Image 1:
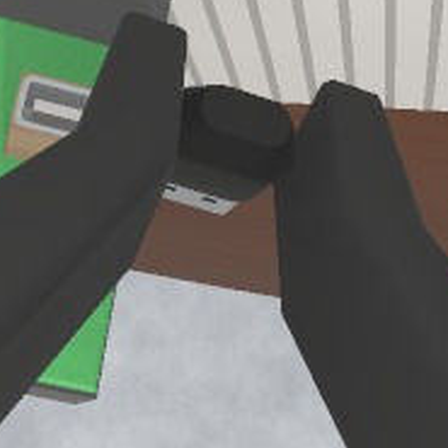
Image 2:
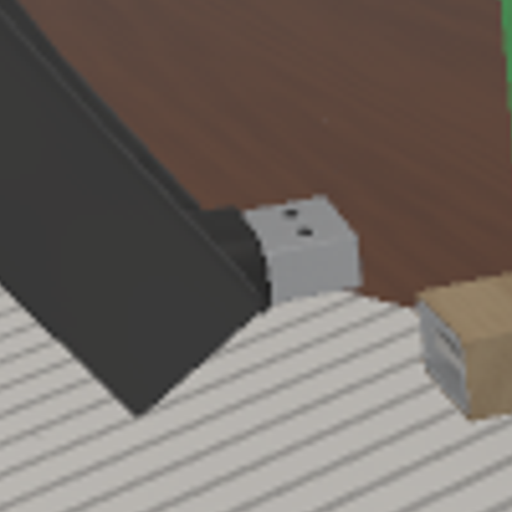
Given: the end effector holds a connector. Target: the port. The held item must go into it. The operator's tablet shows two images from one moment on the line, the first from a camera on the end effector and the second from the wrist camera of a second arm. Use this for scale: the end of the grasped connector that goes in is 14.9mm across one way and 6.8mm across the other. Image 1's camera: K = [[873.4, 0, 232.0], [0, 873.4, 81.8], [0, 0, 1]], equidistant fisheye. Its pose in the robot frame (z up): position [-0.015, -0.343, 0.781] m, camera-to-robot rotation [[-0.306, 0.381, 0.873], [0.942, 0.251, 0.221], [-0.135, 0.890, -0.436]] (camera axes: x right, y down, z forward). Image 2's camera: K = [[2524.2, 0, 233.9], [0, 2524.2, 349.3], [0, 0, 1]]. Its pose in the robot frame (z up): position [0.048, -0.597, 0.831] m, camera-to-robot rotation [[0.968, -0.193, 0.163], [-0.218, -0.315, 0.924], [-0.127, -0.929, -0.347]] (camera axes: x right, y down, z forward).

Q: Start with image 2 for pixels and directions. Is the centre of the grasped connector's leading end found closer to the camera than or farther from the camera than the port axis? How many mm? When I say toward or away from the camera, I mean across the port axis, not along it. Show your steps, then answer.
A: Image 2: tip at (343, 240), port at (443, 355)
Image 1: tip at (184, 183), port at (69, 111)
Let g be the gap along the axis, d the offset away from image 2's camera, and s the offset downward in image 2
s ≈ -15.5 mm
In image 2 it looks 8.9 mm out along the axis: 0.97 g + 0.24 d + 0.01 s = 8.9
In image 1 it looks 21.0 mm across the axis (right is positive): 0.88 d - 0.47 s = 21.0
Solving: g = 5.5 mm, d = 15.6 mm
=> farther, 15.6 mm
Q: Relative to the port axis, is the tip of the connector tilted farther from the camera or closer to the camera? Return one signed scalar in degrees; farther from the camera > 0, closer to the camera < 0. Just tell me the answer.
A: 0
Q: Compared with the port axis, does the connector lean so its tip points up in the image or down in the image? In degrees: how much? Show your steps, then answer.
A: Tip at (343, 240)
10 mm back along its center line: (263, 256)
If it were straight, that would be at (263, 256)
The difference has a component of 0.0 px up in the image
At about 8.37 px/mm, that's 0.0 / 8.37 = 0.0 mm
Its rear end leans asin(0.0 / 10) = 0° that way
=> 0°
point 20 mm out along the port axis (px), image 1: (89, 62)
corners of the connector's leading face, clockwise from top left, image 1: (145, 149), (232, 177), (224, 216), (134, 189)
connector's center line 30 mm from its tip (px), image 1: (245, 117)
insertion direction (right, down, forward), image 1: [-0.31, 0.38, 0.87]
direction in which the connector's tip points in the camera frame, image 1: [-0.31, 0.38, 0.87]
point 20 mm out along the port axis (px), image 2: (274, 390)
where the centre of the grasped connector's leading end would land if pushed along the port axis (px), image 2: (386, 232)
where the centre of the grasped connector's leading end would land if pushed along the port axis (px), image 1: (176, 192)
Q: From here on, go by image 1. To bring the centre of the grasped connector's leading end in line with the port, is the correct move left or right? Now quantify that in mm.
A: left, 18.4 mm
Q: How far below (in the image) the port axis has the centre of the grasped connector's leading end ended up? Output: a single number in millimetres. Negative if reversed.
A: 12.0
